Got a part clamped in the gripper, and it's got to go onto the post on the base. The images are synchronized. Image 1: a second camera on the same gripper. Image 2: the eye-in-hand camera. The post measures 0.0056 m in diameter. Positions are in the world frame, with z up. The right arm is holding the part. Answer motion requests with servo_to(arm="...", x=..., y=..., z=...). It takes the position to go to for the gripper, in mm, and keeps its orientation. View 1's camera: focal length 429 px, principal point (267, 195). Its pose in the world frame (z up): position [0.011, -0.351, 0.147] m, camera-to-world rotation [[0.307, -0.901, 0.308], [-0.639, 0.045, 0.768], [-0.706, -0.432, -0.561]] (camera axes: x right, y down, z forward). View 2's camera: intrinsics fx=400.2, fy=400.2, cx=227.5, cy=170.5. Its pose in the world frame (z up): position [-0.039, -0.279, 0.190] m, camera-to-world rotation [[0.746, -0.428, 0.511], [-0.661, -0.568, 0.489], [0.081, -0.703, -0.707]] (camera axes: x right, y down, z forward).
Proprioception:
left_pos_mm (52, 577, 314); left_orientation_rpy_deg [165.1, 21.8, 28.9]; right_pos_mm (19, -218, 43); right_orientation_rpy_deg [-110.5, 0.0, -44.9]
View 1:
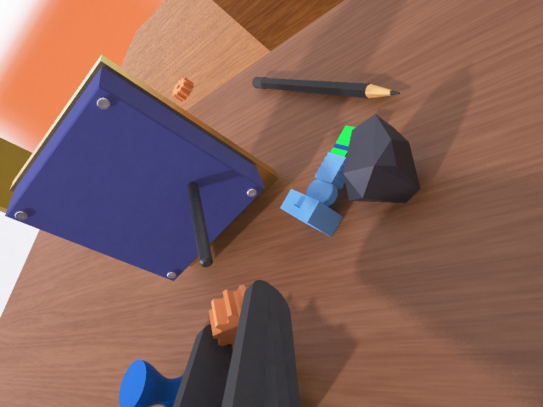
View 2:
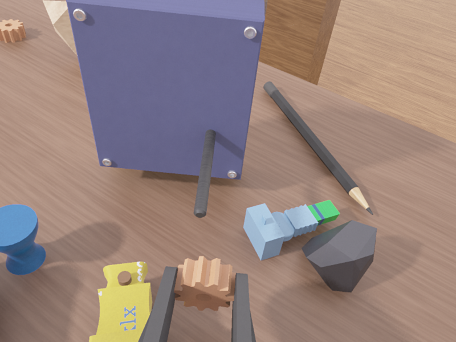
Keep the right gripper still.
servo_to(arm="right", x=19, y=-218, z=43)

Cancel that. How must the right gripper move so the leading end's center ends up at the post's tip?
servo_to(arm="right", x=31, y=-198, z=51)

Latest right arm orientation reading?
[-110.5, 0.0, -44.9]
